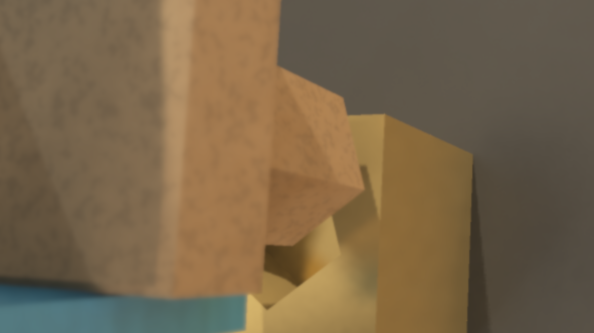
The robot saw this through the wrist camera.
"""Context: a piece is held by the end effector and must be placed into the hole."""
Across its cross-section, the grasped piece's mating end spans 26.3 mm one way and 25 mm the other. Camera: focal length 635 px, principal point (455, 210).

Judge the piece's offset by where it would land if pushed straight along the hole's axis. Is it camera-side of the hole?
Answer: Yes.

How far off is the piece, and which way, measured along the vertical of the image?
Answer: 11.3 mm toward the top

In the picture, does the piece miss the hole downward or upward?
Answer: It misses upward in the picture.
